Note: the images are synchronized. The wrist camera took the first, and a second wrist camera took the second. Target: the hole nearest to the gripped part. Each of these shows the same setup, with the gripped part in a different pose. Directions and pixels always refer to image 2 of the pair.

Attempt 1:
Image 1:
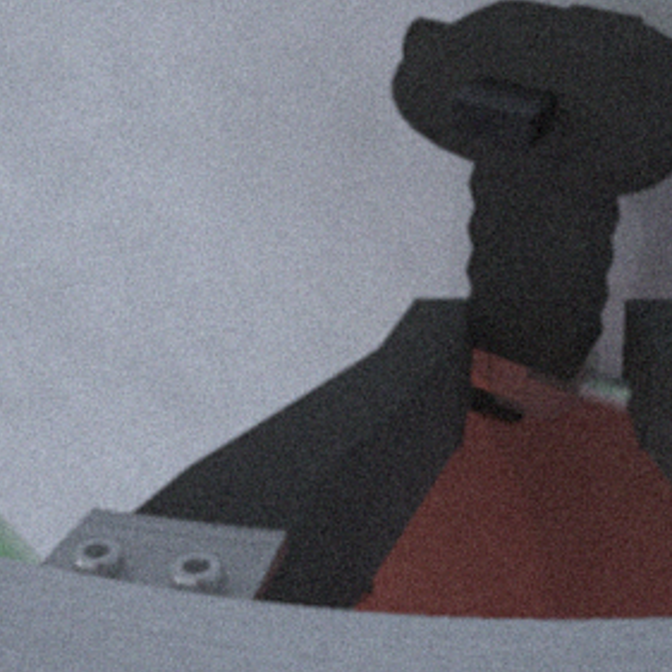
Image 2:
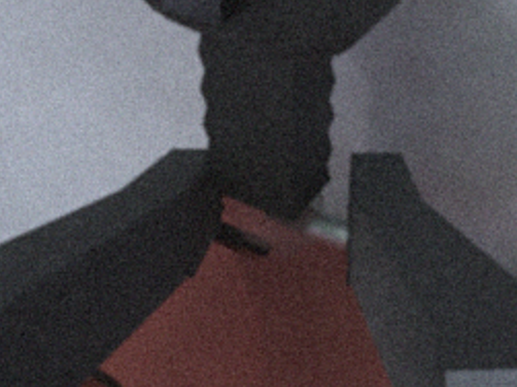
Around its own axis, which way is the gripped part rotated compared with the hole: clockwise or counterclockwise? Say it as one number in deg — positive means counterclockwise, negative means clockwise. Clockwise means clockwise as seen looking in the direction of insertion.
+3.0

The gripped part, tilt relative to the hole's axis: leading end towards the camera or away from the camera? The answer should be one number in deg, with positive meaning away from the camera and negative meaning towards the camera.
+2.0

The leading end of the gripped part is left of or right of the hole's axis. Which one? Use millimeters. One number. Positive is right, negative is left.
+8

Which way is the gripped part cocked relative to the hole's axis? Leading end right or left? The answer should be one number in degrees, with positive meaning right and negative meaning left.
-2.3

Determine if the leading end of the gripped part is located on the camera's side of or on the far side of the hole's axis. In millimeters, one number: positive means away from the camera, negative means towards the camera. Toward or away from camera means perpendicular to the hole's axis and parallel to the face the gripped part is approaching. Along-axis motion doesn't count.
-7
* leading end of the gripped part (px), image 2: (270, 244)
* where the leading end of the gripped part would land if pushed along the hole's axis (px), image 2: (271, 255)

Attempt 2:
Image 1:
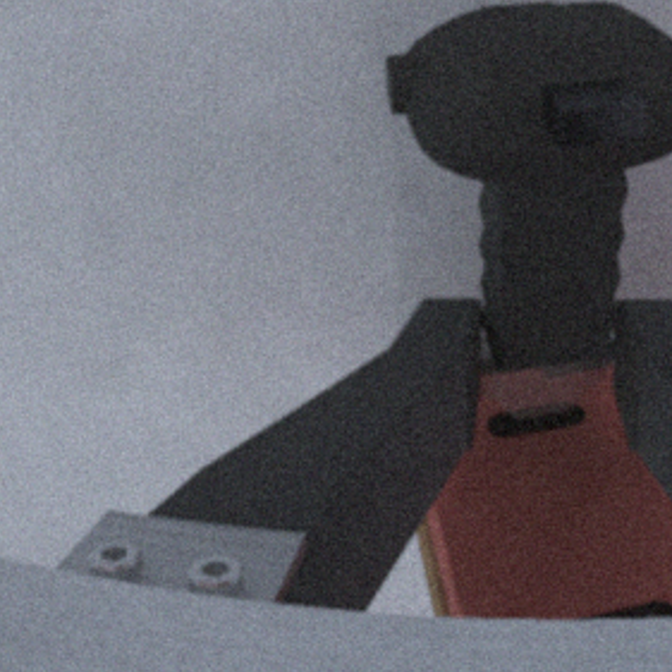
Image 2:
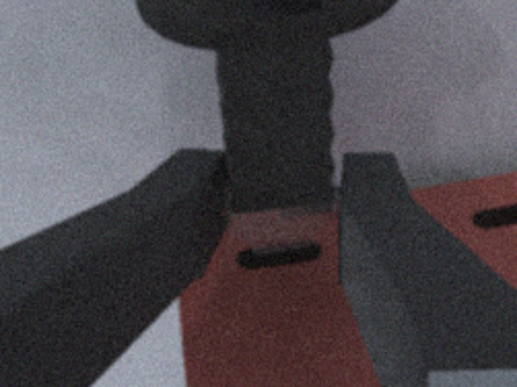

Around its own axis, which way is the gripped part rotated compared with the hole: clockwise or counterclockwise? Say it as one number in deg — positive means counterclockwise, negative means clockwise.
0.0

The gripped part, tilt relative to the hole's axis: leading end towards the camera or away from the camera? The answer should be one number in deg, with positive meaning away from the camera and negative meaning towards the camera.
+0.5

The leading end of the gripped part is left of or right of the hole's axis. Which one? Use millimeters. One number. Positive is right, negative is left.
+1

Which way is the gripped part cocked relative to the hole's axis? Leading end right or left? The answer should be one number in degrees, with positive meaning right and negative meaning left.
+0.2

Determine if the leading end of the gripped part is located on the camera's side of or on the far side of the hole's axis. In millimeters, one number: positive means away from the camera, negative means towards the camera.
0
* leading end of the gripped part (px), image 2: (282, 245)
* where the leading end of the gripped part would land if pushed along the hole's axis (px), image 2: (283, 255)

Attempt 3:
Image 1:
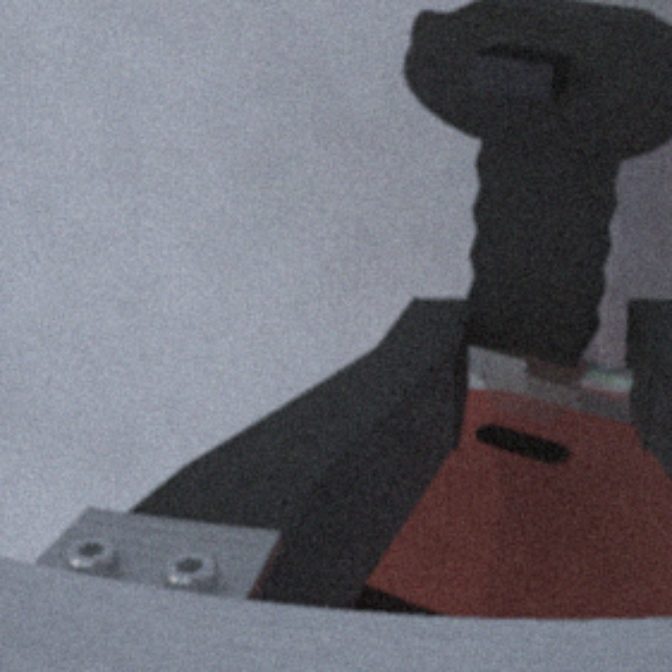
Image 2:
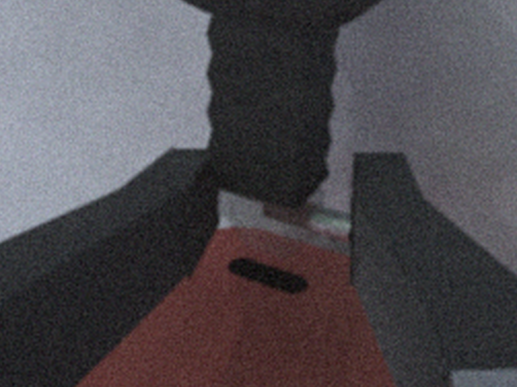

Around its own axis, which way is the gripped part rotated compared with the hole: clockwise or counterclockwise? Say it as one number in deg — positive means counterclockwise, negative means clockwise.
0.0

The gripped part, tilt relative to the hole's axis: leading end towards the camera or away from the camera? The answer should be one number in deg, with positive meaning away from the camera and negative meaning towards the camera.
-0.3

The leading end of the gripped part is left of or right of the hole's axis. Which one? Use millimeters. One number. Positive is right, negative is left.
0

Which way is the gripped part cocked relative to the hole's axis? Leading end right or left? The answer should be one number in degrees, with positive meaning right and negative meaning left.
0.0

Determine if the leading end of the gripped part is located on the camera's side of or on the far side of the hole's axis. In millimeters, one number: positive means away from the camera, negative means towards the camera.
0
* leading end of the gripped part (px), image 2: (267, 247)
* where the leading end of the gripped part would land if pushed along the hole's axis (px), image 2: (266, 276)

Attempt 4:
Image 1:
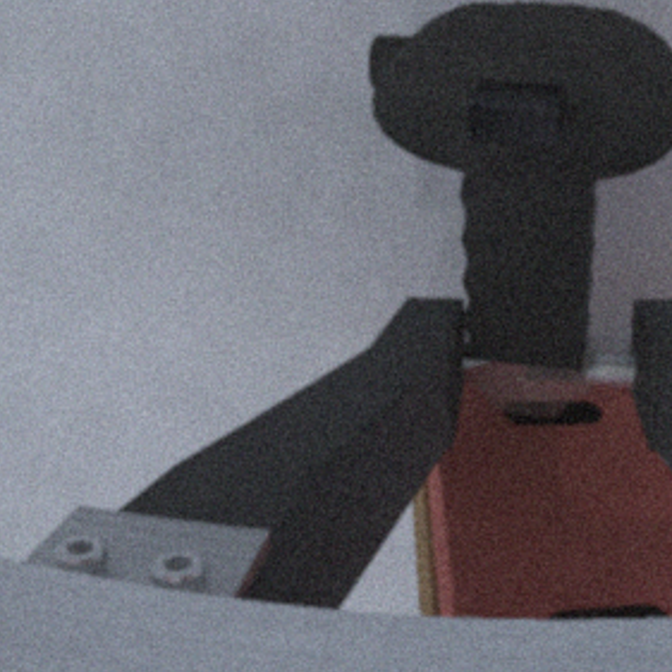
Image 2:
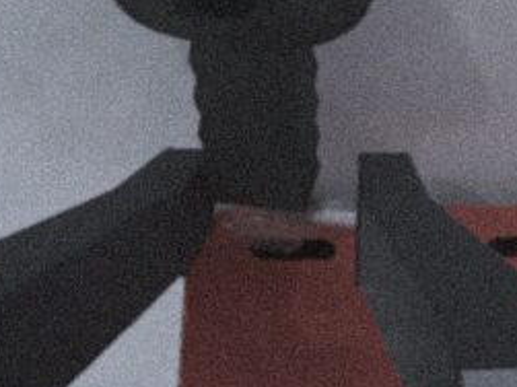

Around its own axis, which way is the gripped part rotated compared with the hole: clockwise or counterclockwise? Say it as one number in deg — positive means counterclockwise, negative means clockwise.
-17.2

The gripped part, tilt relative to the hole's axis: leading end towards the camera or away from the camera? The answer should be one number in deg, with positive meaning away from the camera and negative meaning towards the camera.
+1.8

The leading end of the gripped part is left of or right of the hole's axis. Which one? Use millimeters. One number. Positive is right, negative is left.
-5

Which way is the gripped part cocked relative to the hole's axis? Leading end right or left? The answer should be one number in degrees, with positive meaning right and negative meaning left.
+7.0

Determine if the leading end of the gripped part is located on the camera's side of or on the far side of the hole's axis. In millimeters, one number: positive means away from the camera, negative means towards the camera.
0
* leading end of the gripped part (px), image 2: (270, 244)
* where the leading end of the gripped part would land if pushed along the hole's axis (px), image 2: (269, 247)

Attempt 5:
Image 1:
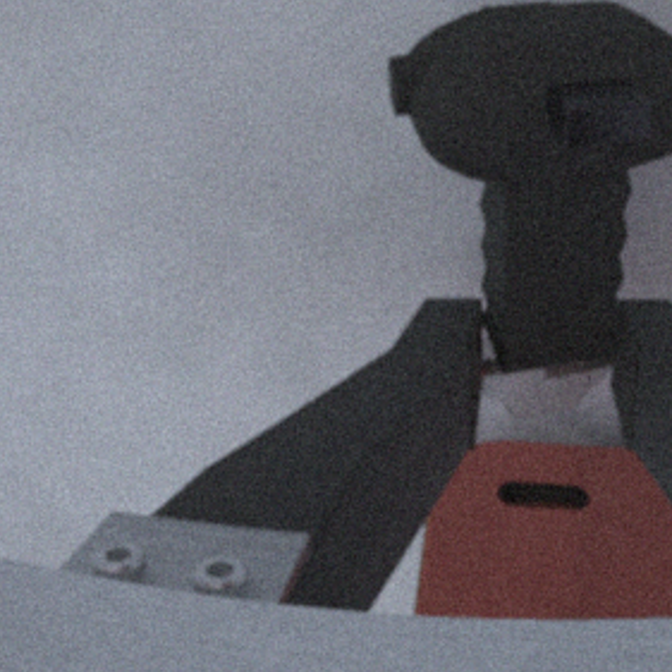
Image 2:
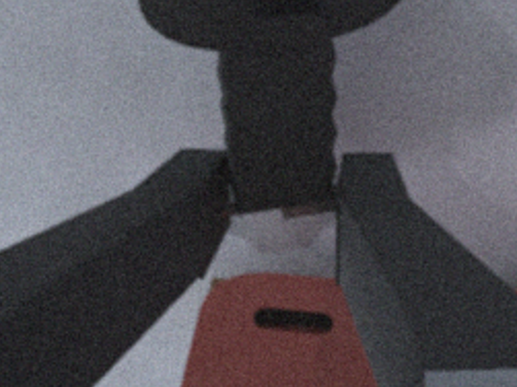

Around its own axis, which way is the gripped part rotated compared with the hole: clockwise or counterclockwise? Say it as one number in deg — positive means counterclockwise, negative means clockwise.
+16.3

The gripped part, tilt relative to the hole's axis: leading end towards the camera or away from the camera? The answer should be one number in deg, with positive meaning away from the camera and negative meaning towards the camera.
-0.4

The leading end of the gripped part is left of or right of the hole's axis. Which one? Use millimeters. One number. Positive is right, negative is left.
-3

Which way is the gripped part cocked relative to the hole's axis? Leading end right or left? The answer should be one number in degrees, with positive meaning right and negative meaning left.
+5.2

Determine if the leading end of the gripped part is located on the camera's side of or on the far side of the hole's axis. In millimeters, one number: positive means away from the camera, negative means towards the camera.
0
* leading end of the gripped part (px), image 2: (284, 245)
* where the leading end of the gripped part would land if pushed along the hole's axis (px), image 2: (280, 319)
